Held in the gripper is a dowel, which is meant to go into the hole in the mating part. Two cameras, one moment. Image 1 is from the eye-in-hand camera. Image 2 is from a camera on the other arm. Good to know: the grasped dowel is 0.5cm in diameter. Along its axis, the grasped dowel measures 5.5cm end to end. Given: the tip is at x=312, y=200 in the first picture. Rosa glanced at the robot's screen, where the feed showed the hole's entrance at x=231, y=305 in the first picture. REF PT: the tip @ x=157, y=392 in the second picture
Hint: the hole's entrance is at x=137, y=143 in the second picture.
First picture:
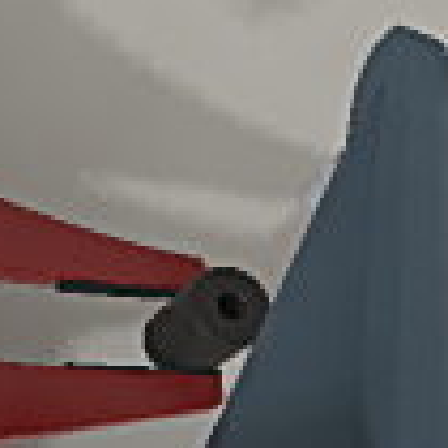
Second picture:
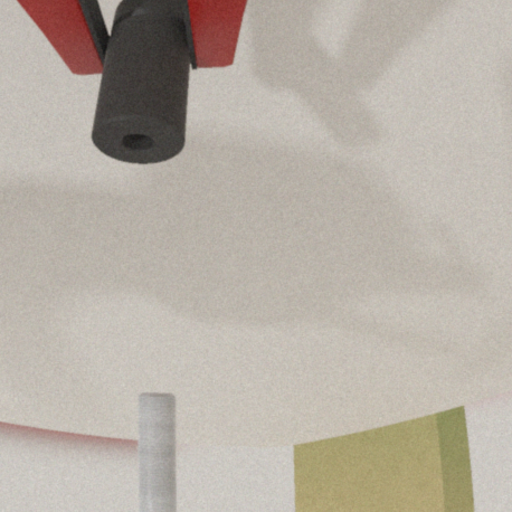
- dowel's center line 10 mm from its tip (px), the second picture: x=157, y=467
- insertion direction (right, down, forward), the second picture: [-0.01, -0.95, 0.31]
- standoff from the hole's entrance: 37 mm

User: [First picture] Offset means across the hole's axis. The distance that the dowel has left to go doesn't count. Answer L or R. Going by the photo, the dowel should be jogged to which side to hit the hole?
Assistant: R

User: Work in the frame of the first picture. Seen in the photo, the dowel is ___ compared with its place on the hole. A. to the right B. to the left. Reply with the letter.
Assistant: B

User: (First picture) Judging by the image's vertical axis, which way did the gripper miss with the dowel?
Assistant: Up

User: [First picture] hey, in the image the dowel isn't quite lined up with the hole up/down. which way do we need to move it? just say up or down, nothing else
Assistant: down
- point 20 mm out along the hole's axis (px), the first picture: x=277, y=269

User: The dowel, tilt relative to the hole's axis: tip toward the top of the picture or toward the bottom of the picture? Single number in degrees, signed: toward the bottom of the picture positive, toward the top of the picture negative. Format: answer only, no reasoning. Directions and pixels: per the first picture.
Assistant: 0
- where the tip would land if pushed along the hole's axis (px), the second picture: x=168, y=138
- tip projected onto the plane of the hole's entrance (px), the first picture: x=222, y=278
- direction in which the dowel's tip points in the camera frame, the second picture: [-0.01, -0.95, 0.31]
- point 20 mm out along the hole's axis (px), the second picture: x=127, y=267

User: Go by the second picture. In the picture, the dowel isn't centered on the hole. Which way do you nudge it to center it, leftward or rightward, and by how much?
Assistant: Leftward, 5 mm

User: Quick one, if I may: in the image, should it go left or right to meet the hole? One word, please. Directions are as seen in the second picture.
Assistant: left
